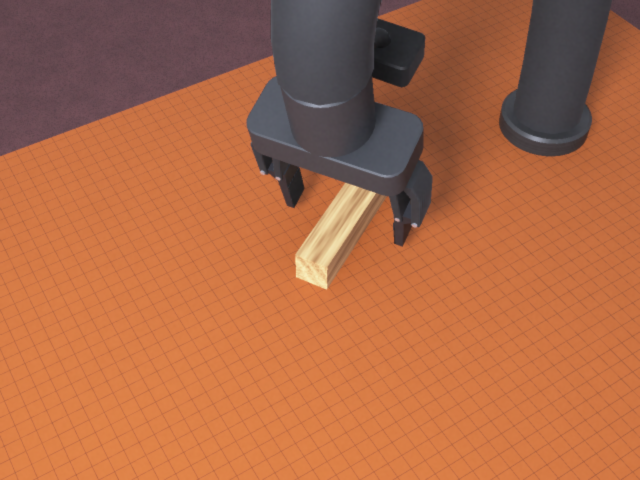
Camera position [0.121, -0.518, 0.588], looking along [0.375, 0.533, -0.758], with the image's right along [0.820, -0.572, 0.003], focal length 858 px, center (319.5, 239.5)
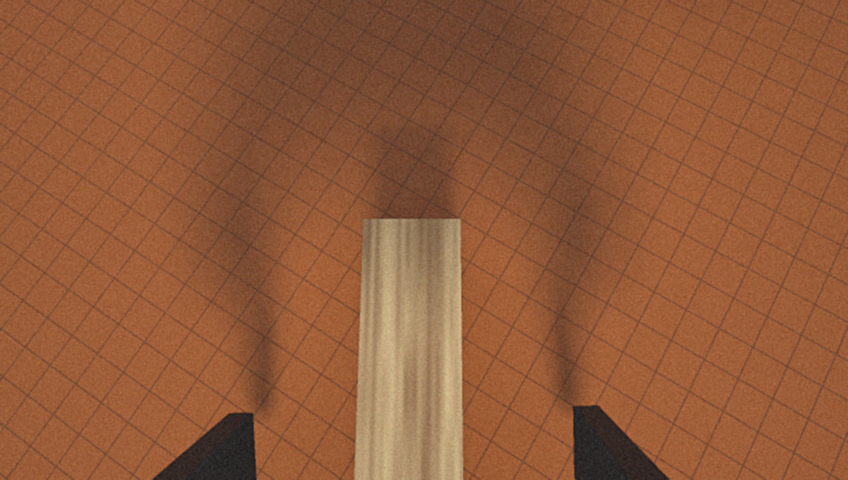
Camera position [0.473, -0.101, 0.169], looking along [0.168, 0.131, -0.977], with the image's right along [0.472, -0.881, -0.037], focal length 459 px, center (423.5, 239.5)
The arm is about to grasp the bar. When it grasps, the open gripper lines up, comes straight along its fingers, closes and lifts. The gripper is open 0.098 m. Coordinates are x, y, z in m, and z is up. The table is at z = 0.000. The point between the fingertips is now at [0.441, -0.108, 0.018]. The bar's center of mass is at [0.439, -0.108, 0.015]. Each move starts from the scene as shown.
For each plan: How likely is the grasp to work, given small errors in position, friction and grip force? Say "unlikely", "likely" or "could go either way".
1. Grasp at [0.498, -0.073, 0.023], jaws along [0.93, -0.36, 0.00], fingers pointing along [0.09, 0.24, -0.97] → unlikely
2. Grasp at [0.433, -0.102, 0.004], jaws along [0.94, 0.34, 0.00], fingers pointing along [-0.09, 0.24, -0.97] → unlikely
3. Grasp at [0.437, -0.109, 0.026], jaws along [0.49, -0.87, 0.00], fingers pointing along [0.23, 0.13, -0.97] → likely
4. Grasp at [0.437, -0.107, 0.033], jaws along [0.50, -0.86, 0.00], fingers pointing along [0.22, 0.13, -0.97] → could go either way
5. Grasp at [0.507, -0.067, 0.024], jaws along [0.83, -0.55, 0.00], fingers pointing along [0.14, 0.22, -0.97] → unlikely
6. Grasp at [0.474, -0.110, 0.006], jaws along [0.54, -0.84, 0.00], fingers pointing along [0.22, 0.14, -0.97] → likely
